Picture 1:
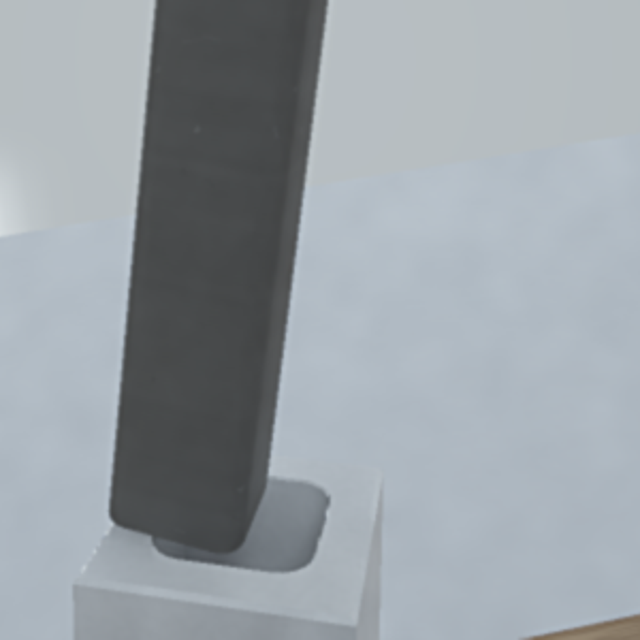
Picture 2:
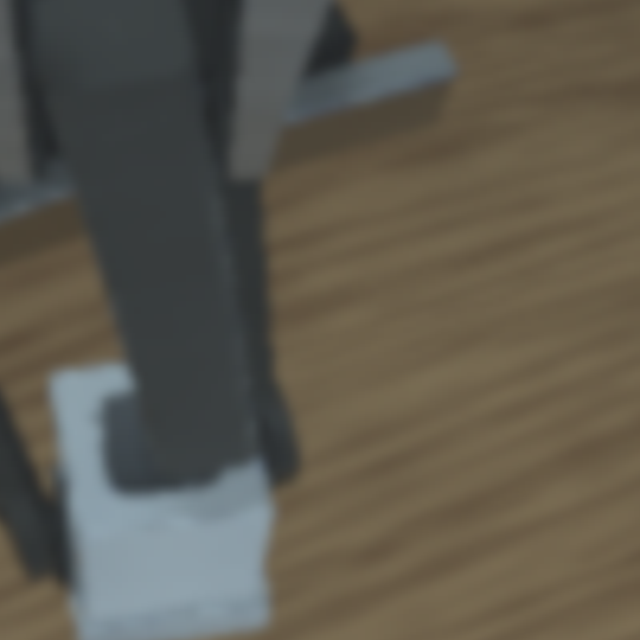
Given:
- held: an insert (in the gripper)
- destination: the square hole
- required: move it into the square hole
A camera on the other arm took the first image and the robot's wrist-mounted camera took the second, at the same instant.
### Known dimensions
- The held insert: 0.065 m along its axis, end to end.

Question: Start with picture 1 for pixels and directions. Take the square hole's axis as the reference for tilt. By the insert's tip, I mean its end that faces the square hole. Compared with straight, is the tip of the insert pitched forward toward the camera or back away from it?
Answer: The tip is pitched back away from the camera.
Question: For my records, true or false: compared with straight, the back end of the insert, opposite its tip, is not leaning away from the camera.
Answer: True
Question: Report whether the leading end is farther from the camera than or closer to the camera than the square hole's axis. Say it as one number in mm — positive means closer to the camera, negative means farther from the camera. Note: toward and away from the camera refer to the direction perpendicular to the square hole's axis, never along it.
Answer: -1
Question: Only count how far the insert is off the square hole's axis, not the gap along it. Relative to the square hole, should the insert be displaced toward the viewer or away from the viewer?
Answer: Toward the viewer
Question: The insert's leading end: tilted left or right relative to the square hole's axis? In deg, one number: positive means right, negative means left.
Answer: -6
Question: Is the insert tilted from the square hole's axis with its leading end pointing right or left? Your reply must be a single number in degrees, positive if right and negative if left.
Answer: -6
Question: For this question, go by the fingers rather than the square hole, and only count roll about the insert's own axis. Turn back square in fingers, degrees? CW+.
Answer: +7°
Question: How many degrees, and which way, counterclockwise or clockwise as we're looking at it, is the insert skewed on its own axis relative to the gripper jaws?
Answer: 7 degrees counterclockwise
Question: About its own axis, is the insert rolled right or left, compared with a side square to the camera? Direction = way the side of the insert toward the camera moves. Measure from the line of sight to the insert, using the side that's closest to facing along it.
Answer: left
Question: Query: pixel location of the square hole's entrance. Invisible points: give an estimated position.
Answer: [244, 516]
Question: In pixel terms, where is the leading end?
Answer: [190, 496]
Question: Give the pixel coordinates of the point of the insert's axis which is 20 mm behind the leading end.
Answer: [215, 270]
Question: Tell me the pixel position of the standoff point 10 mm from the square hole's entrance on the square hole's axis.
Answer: [245, 399]
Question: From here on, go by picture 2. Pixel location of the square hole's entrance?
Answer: [159, 439]
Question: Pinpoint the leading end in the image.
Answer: [201, 429]
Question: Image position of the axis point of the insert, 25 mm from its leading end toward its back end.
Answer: [175, 309]
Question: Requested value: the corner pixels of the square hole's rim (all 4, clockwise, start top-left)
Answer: [91, 398], [206, 381], [228, 482], [111, 500]
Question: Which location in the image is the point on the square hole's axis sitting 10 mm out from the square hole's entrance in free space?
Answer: [160, 399]
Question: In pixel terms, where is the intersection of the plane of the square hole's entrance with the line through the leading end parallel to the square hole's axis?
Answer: [201, 433]
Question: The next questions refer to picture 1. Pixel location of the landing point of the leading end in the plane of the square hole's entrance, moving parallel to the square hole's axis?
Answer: [190, 509]
